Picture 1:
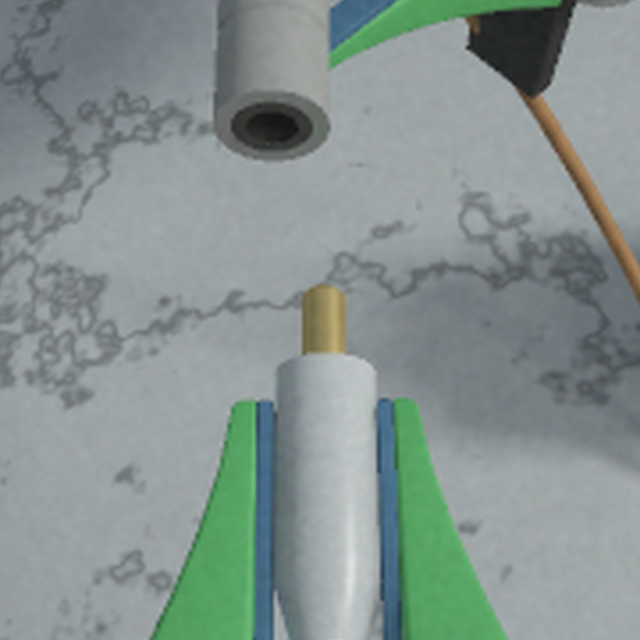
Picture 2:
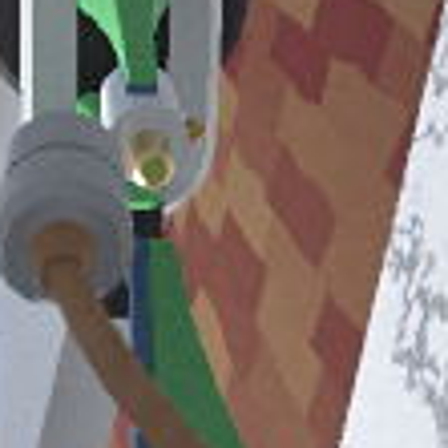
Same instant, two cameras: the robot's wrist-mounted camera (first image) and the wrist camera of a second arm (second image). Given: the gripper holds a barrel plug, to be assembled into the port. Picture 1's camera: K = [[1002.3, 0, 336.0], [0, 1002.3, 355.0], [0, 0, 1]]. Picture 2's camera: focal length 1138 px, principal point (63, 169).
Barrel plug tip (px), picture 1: (323, 291)
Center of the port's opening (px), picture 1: (271, 127)
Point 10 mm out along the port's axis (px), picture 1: (270, 198)
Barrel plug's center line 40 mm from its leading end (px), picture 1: (327, 619)
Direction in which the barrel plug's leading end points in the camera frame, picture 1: [-0.02, -0.92, 0.40]
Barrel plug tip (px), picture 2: (153, 171)
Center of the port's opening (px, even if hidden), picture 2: (63, 168)
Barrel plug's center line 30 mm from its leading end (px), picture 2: (139, 108)
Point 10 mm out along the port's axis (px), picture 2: (63, 142)
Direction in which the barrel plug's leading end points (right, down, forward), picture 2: [0.00, 0.33, -0.94]
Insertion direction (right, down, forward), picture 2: [0.00, 0.33, -0.94]
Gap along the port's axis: 16.0 mm
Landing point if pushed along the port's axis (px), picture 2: (164, 216)
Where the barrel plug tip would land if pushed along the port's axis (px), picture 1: (322, 182)

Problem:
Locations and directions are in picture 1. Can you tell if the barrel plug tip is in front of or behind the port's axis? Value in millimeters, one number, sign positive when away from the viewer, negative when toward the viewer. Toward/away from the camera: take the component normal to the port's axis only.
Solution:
+11.8

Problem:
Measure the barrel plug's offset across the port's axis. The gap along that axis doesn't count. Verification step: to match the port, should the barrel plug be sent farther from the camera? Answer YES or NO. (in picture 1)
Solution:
NO

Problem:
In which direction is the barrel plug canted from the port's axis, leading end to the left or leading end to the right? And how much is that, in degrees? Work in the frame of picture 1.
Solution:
0°

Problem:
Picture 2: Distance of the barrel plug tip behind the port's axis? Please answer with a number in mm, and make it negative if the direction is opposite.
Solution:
+7.5

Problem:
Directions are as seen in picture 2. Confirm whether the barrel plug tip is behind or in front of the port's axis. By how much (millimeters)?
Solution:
Behind, 7.5 mm

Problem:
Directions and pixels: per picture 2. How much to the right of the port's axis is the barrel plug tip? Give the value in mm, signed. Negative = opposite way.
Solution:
+11.1

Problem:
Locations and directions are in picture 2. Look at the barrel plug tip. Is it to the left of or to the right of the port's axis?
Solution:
Right
